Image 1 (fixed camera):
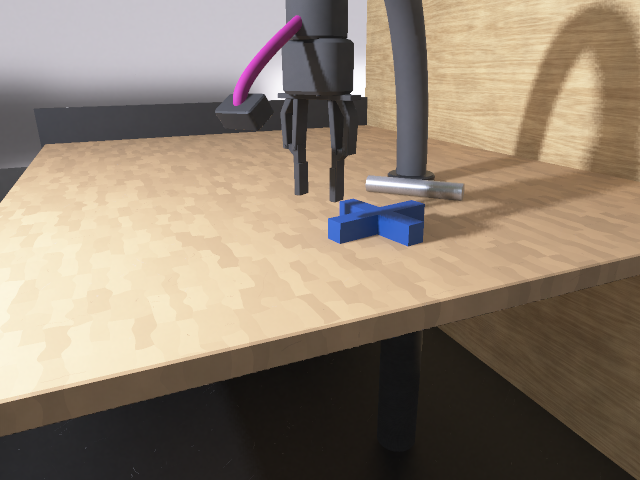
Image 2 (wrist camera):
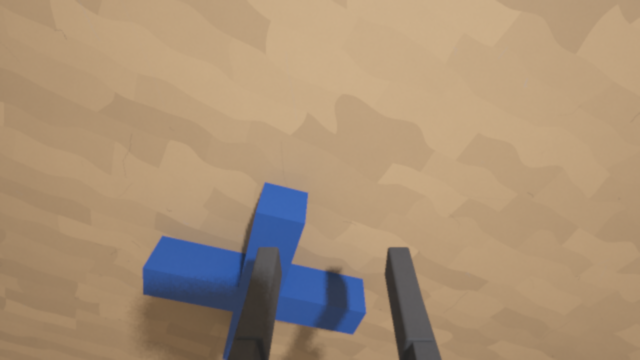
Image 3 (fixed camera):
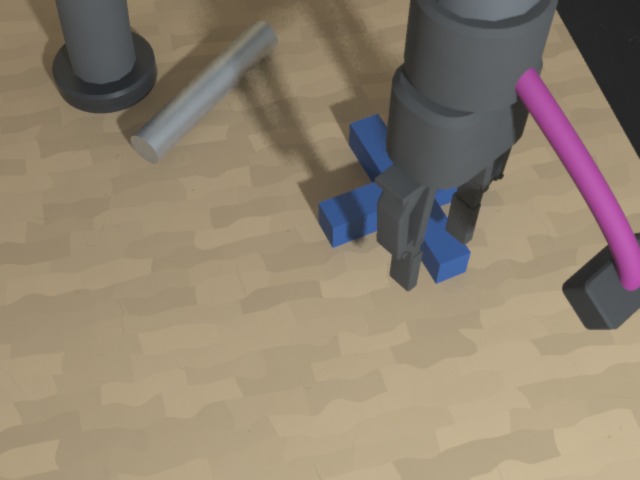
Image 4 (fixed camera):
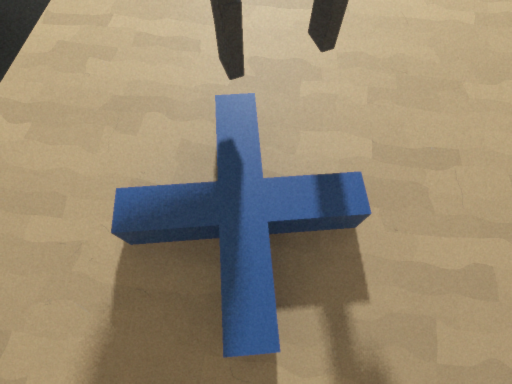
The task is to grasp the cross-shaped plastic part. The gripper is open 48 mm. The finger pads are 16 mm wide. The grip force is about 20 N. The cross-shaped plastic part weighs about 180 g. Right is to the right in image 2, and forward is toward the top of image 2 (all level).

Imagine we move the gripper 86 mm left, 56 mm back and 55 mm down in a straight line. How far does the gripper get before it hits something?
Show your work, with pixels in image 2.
Path of the gripper's tip: (332, 261) to (207, 253)
Height above the table: 54 mm to -1 mm
After 60 mm, a finger hits the cross-shaped plastic part at (296, 248).
Answer: About 60 mm
